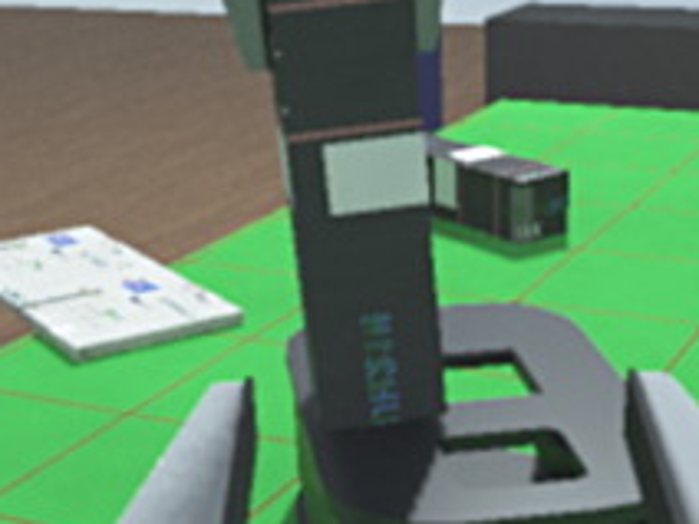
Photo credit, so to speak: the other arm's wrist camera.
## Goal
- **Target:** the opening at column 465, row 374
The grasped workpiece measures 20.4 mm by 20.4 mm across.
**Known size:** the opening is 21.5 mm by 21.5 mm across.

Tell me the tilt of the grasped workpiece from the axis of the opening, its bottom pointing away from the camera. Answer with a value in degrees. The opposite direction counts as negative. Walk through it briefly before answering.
If it were straight, the grasped workpiece would be seen about 68° from end-on
It's seen about 67° from end-on
Its top leans 68 - 67 = 1° nearer to the camera, so its bottom points further from the camera
=> 1
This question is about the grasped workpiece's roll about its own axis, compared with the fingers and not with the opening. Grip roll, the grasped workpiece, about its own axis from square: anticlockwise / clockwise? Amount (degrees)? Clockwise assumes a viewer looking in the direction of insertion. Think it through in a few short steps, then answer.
Across its bottom, its midline runs from (316, 408) to (437, 390)
Square in the fingers, that would run from (316, 408) to (437, 390)
So it's rolled about 0°
=> 0 deg
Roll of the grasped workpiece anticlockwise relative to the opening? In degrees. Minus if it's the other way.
-1
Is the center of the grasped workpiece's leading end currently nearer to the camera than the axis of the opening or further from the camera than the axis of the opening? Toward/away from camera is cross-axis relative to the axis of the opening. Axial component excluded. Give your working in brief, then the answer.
Bottom at (377, 399), opening at (465, 374)
Gap along the axis ≈ 1.4 mm
Pushed straight in, it lands at (377, 407)
Its miss has a component of 29.8 px nearer to the camera
Scale that way ≈ 2.19 px/mm
Offset = 29.8 / 2.19 = 13.6 mm
=> nearer
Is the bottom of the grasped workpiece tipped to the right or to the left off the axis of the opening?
right
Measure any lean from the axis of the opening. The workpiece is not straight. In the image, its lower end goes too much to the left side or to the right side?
right
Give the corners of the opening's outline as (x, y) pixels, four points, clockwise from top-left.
(395, 358), (510, 349), (539, 392), (415, 403)
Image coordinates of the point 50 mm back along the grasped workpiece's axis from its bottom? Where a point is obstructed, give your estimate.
(344, 102)
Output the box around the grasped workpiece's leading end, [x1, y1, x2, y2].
[310, 368, 448, 432]
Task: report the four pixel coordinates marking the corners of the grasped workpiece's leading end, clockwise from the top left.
(310, 385), (427, 368), (448, 413), (323, 432)
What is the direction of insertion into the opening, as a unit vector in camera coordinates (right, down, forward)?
[0.03, 0.93, 0.36]
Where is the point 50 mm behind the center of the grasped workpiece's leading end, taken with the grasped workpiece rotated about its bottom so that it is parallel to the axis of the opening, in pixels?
(366, 100)
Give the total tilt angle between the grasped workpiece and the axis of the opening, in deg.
4 deg
